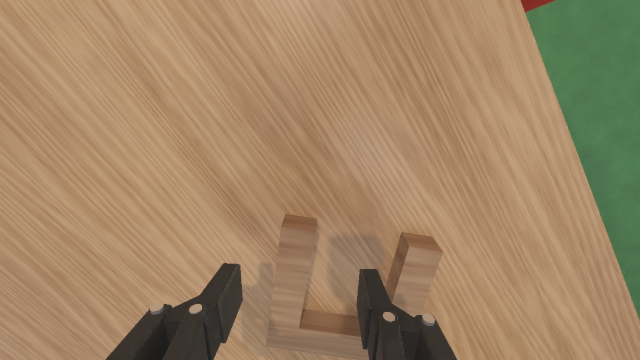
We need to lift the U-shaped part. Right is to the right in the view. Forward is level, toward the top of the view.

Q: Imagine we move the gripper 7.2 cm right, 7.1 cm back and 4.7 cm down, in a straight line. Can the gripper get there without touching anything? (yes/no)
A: no

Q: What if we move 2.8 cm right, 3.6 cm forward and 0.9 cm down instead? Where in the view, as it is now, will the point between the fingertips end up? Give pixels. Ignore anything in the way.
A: (354, 214)

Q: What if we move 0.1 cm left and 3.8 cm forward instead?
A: (295, 217)

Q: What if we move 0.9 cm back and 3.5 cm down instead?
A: (305, 258)

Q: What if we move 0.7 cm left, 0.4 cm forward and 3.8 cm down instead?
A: (293, 239)

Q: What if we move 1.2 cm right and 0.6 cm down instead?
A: (323, 277)
